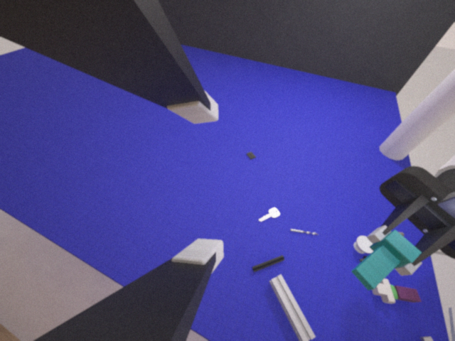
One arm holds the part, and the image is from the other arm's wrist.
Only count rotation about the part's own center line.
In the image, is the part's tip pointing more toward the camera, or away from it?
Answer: toward
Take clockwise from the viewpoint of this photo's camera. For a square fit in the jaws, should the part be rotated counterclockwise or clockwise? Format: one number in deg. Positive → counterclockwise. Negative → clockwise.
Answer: -7
